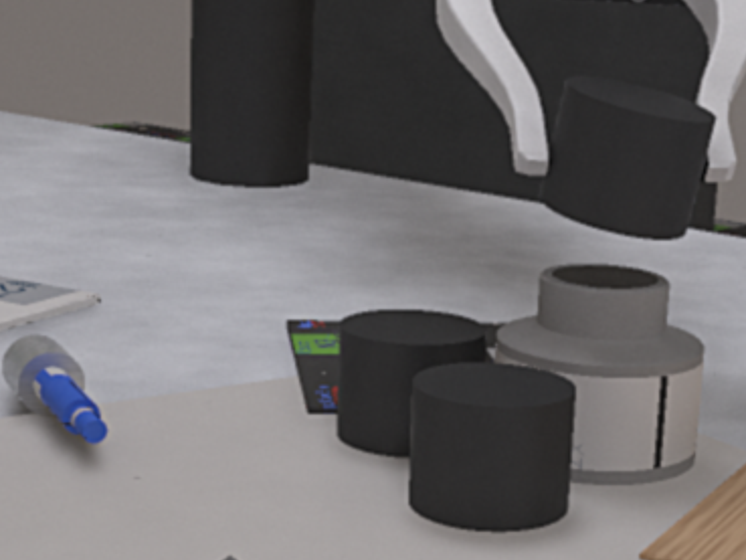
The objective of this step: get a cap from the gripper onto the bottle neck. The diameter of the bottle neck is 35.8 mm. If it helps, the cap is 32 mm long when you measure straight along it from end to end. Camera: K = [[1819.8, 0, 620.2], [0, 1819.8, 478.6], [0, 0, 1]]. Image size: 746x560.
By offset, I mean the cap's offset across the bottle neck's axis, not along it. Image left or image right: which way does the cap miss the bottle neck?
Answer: Image right
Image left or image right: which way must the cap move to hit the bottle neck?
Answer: Image left
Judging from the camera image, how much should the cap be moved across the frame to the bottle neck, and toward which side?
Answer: 0.9 mm toward the left
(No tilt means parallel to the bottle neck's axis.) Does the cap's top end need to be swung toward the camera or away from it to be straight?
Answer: The top end needs to be swung away from the camera.
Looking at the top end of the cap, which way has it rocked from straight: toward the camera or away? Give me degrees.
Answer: Toward the camera, 3°
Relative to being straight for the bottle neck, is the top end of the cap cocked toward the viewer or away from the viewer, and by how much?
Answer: Toward the viewer, 3°
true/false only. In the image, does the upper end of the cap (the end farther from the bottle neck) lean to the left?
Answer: false
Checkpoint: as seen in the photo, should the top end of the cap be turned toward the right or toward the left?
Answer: left
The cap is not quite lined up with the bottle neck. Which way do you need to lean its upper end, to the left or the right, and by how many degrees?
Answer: To the left, 10°
